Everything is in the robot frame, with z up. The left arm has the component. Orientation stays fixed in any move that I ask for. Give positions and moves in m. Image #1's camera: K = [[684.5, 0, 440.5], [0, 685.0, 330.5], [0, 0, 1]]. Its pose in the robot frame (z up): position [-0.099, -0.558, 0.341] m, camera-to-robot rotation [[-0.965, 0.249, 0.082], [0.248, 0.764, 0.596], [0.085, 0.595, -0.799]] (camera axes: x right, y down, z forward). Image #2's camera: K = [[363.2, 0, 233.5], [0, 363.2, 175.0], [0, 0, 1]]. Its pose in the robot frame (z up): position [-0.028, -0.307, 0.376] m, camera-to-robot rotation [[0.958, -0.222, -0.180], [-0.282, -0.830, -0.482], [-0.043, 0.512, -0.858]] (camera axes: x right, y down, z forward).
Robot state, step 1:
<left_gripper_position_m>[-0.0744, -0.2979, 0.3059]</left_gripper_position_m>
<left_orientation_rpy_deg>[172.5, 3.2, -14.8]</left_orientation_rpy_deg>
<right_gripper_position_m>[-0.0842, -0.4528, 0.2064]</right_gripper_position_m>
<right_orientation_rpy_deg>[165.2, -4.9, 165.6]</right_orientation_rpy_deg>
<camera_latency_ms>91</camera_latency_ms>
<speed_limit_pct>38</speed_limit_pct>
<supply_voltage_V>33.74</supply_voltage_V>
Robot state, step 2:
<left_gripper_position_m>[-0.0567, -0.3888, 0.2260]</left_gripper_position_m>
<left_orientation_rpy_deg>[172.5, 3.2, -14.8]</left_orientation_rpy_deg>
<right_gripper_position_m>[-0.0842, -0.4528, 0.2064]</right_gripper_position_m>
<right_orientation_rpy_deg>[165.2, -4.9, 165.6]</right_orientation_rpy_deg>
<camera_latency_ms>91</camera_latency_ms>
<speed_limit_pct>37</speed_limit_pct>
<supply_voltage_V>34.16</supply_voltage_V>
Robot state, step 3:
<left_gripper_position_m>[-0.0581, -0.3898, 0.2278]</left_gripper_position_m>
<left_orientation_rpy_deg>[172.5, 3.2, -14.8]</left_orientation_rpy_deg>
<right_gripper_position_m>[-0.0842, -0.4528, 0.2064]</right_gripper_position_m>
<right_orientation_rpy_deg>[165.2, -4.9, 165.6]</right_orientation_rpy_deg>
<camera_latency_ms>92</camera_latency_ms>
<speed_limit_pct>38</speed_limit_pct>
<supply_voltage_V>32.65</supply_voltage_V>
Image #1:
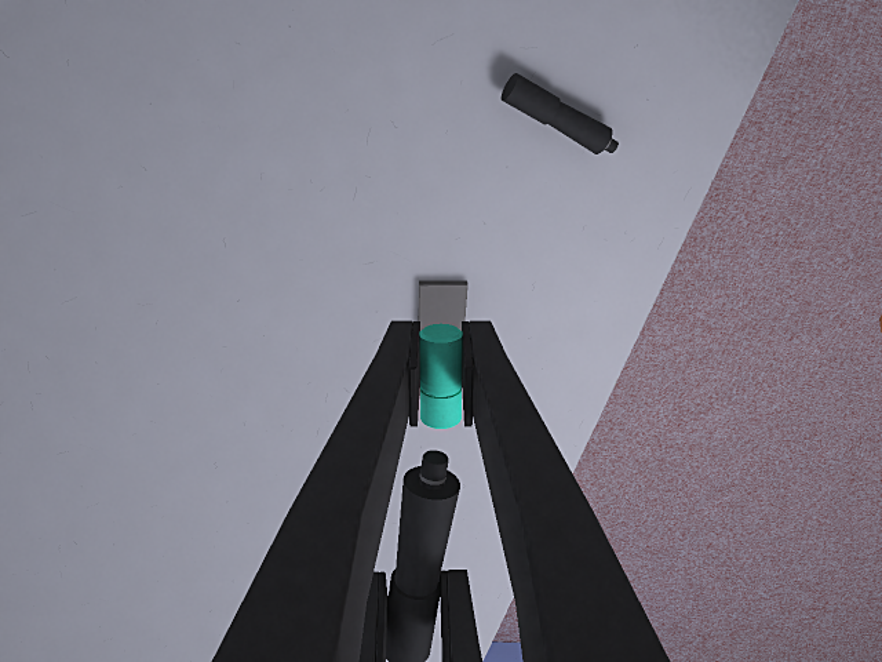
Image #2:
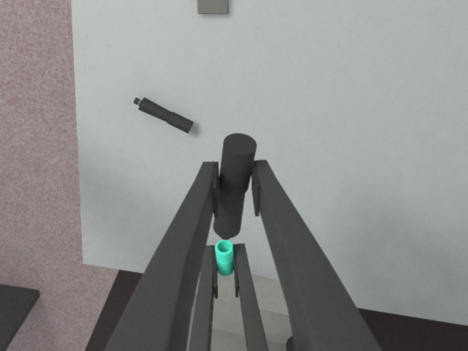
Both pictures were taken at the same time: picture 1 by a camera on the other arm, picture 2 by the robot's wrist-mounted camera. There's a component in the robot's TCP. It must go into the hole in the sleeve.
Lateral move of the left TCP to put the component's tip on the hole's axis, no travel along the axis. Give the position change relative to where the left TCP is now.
[-0.0013, 0.0004, -0.0002]
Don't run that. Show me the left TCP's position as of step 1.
[-0.0744, -0.2979, 0.3059]
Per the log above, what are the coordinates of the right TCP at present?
[-0.0842, -0.4528, 0.2064]
